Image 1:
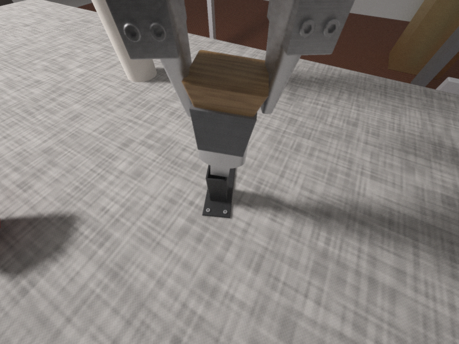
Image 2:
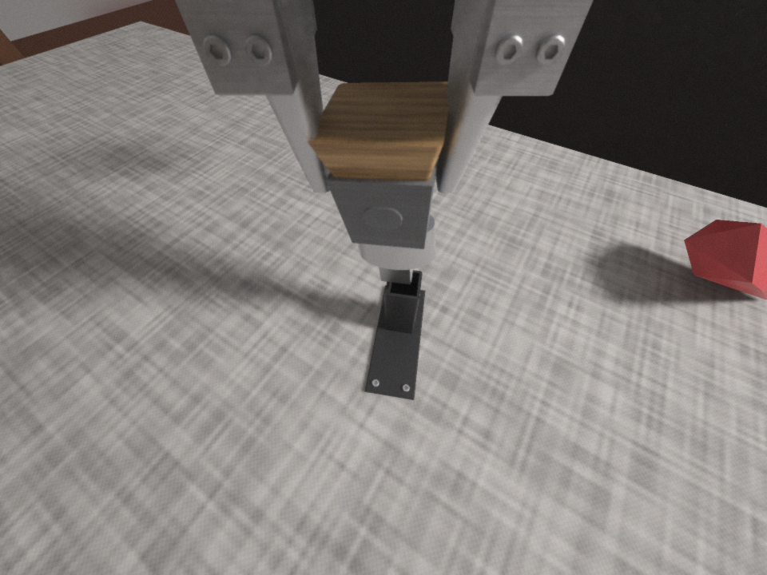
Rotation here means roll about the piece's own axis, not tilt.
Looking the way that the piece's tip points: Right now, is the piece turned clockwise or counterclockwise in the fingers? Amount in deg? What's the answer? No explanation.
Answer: clockwise, 11°
